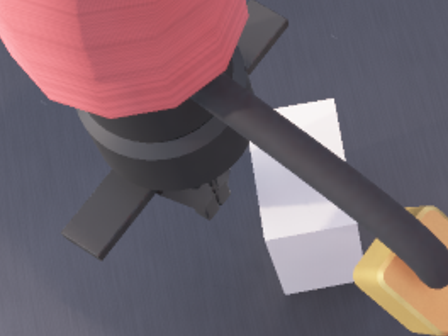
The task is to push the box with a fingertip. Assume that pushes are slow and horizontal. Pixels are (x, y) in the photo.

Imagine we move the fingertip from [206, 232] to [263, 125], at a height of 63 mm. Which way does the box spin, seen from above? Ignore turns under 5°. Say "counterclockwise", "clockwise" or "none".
clockwise
